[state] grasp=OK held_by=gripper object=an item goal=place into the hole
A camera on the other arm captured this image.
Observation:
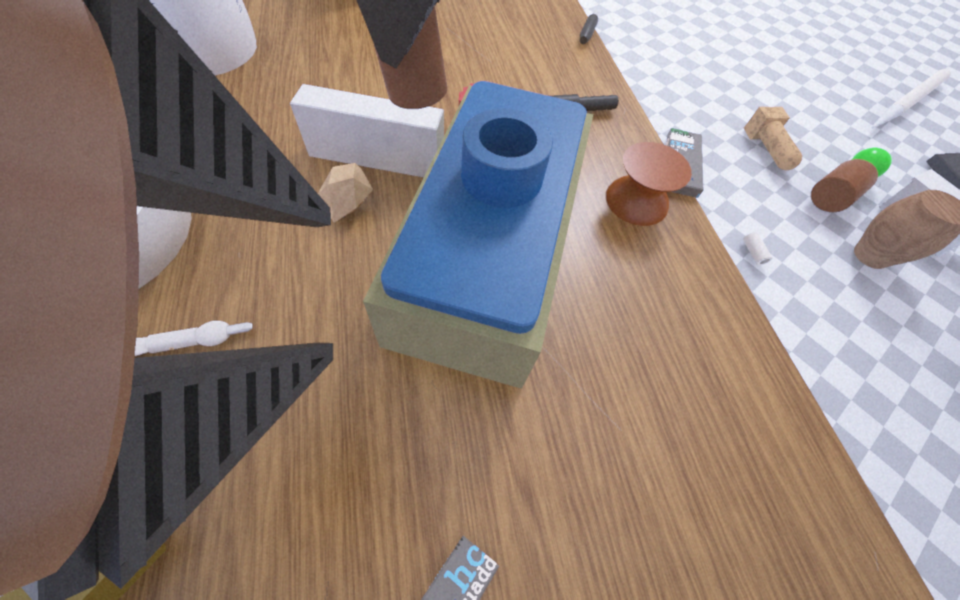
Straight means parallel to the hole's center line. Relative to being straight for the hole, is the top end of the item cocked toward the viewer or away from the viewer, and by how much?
Away from the viewer, 3°
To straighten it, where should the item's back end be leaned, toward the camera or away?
It should be leaned toward the camera.
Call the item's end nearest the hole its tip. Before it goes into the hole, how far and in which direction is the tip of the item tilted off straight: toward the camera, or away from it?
3° toward the camera
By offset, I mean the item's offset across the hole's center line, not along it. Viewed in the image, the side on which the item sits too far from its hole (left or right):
Left
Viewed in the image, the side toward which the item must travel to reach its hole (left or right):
Right
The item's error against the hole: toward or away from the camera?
Away
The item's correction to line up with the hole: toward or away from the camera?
Toward
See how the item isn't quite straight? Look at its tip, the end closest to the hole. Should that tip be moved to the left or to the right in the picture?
Left
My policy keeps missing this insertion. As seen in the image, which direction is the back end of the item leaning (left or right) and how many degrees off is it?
Left, 9 degrees
